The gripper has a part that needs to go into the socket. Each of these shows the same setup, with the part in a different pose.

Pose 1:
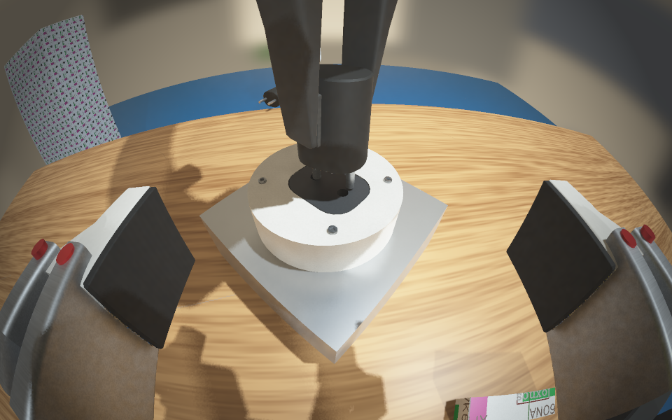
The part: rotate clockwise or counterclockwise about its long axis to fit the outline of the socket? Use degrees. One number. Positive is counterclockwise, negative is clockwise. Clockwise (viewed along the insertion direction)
-17

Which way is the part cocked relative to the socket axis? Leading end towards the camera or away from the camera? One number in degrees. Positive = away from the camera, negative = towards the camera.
-2

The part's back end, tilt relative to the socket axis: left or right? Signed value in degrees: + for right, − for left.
-2

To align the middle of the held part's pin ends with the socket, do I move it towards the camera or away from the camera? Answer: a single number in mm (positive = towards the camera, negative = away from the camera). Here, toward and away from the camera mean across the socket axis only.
1

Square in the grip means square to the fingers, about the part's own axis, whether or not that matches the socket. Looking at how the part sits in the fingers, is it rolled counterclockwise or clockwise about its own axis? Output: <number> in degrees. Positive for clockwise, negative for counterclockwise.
-17

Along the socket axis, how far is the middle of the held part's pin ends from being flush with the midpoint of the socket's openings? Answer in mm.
1 mm

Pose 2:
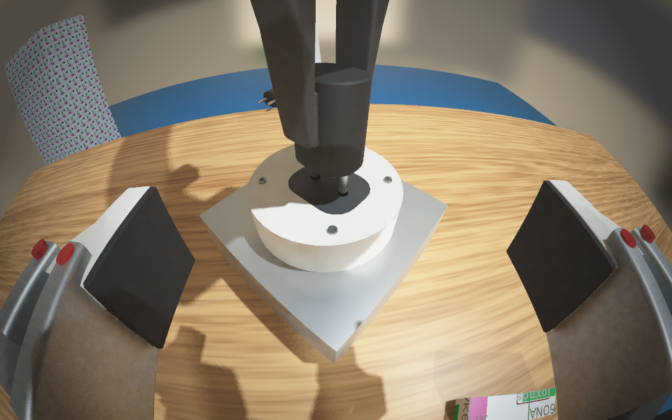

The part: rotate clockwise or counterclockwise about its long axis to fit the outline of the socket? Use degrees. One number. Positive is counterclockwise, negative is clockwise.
0

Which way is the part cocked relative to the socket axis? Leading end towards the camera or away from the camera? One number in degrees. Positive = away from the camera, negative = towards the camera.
0

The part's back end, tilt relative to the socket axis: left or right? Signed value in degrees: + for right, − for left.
0

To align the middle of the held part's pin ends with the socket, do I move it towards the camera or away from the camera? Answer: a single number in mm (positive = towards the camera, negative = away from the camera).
0

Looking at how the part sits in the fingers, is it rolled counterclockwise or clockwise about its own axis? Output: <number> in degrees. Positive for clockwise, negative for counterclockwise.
0

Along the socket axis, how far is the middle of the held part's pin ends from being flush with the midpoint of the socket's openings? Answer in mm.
1 mm

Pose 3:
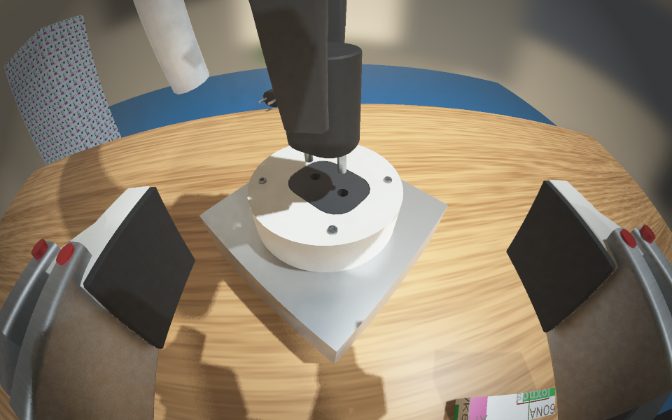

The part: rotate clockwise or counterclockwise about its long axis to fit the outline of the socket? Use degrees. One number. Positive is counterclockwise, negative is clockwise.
-11

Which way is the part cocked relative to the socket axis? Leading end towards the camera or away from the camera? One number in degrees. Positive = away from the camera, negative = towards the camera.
3

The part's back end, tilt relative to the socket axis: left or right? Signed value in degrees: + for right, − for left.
-3

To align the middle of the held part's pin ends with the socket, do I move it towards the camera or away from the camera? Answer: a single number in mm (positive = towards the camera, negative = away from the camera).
2

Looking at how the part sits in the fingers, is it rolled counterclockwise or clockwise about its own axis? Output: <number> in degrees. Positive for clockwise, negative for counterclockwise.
20

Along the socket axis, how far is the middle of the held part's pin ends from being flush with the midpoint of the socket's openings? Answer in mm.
11 mm

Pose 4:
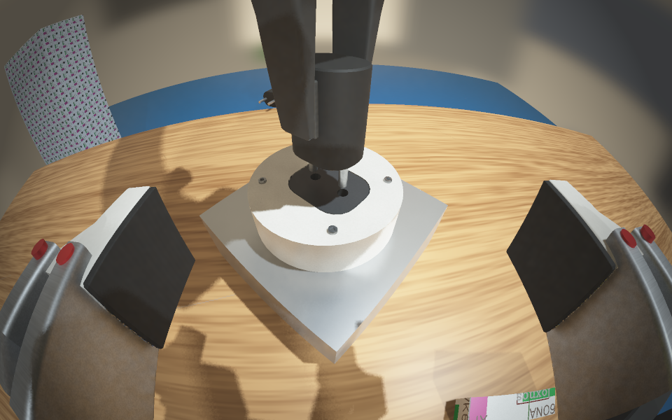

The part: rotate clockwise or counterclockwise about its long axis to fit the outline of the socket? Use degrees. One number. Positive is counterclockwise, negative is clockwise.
-2

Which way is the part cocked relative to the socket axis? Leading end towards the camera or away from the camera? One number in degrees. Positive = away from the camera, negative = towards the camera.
0

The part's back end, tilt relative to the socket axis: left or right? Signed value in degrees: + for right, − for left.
0

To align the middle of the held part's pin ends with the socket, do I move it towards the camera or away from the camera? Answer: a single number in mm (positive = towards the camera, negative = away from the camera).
-2

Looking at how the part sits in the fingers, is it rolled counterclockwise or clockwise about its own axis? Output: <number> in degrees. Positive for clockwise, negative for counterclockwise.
1

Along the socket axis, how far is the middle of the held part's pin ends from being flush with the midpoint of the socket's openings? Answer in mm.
6 mm

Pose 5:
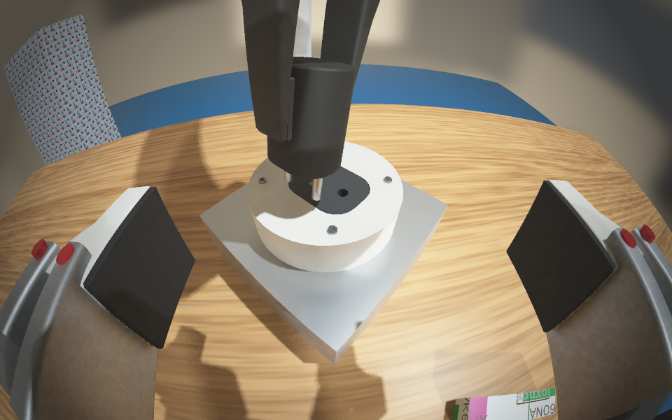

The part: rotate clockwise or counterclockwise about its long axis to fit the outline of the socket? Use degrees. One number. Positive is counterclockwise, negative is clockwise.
0

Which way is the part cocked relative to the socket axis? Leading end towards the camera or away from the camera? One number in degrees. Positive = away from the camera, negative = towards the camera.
-6

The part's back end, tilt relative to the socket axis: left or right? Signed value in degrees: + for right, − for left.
6

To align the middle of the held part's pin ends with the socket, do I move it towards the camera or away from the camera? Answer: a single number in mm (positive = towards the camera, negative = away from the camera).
-10

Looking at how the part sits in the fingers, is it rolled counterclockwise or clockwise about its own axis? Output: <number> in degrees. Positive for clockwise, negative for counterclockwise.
0

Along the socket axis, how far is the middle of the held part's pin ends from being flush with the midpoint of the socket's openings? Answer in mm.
7 mm

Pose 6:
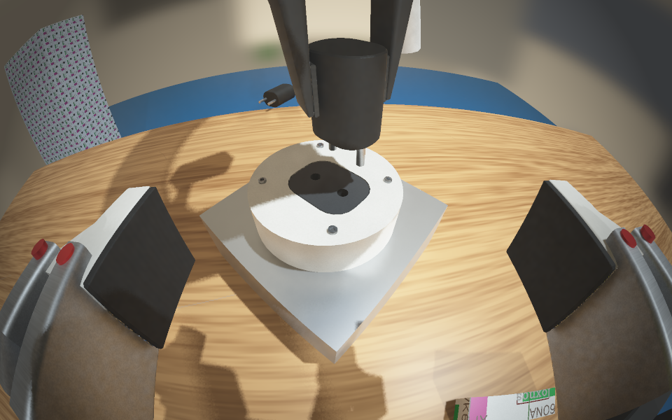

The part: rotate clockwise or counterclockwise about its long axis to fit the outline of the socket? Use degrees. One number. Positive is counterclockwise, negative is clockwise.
3

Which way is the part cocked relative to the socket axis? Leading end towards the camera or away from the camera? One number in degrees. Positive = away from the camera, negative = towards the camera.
5

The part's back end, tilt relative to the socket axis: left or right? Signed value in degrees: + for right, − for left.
-3

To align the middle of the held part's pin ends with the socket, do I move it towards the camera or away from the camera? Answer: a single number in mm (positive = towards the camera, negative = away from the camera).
10

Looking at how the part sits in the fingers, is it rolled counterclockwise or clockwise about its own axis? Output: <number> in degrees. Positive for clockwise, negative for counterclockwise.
-23

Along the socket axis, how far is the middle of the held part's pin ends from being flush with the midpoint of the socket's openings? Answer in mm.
11 mm

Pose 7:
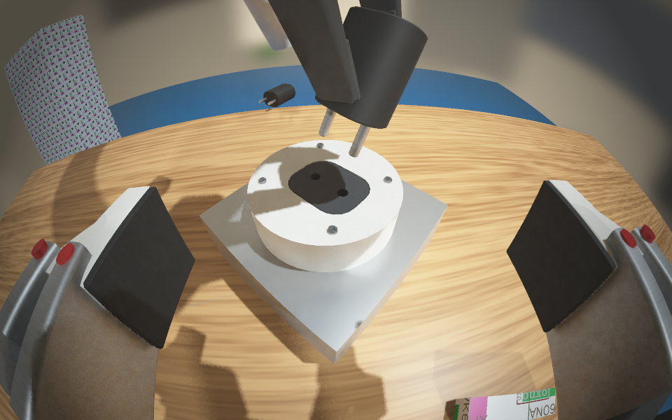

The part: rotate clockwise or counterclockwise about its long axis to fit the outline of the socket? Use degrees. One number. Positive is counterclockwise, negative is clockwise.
3

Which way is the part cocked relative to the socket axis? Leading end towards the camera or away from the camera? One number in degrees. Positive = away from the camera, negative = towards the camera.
-12

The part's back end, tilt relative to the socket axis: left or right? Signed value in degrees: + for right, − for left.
19

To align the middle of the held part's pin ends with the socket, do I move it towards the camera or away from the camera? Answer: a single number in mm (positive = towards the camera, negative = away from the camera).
-4

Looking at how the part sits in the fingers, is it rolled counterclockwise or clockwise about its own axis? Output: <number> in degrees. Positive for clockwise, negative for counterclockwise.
18

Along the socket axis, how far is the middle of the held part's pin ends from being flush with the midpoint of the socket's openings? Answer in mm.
27 mm

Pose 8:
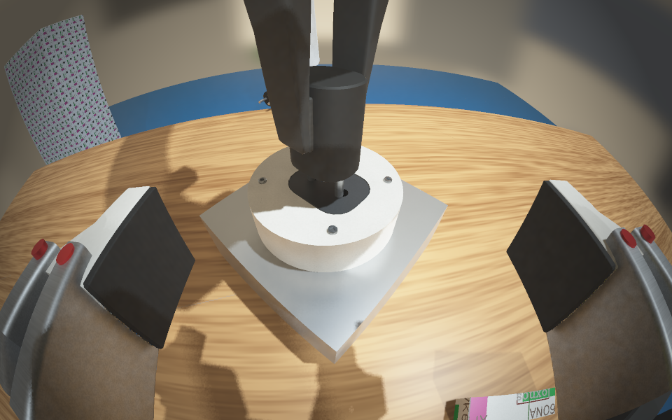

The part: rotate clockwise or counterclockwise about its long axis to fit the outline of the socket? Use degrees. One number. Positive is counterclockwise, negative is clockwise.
0

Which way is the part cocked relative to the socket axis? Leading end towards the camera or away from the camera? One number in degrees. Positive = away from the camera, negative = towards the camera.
0

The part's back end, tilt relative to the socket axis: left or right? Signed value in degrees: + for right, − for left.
0

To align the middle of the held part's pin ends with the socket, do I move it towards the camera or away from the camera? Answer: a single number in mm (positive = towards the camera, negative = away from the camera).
-2

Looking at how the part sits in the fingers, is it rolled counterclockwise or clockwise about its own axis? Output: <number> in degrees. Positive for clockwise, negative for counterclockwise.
0

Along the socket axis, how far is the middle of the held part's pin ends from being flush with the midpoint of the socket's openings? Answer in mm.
0 mm
